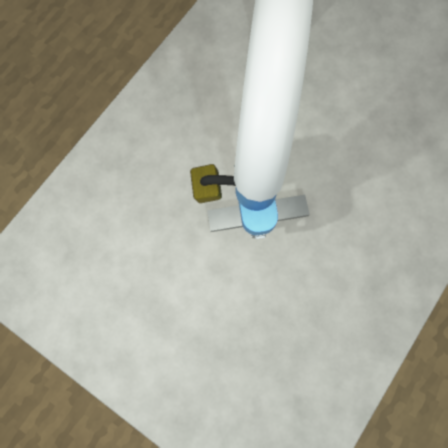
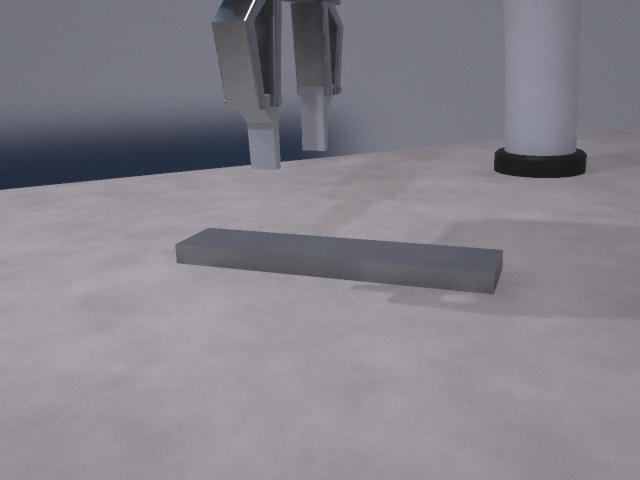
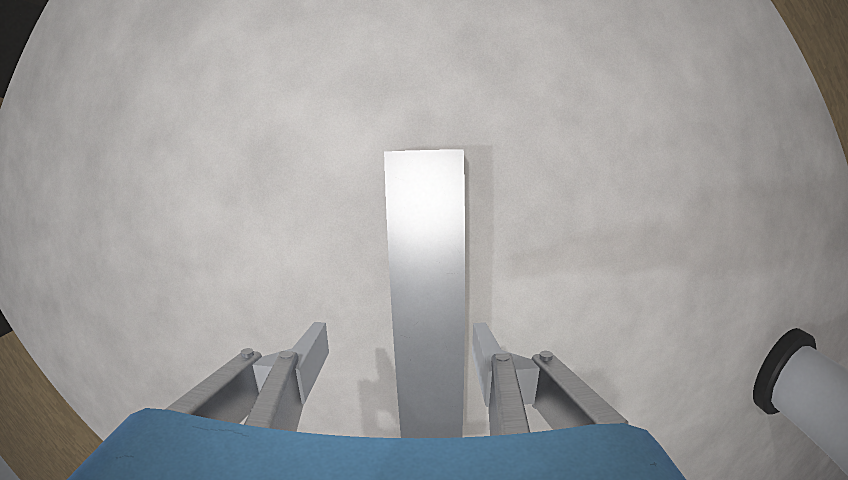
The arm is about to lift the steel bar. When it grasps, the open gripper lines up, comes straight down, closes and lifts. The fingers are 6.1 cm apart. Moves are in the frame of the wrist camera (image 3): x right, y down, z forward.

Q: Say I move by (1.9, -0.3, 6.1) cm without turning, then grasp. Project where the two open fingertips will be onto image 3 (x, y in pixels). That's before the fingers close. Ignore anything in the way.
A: (386, 306) and (491, 305)

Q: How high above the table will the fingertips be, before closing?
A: 0.6 cm

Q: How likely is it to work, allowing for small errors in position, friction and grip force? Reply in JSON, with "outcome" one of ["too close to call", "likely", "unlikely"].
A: {"outcome": "likely"}
